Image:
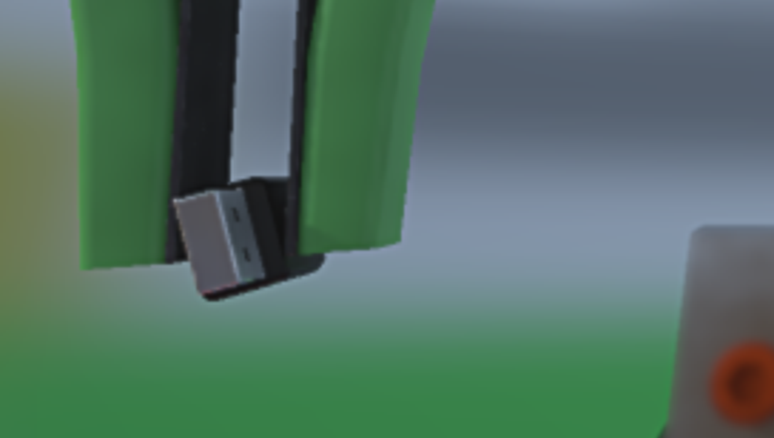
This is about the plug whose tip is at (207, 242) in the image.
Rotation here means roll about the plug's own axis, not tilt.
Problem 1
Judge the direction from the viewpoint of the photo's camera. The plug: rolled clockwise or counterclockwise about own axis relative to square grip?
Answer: Counterclockwise
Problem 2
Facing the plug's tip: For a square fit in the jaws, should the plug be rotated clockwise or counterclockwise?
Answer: Clockwise
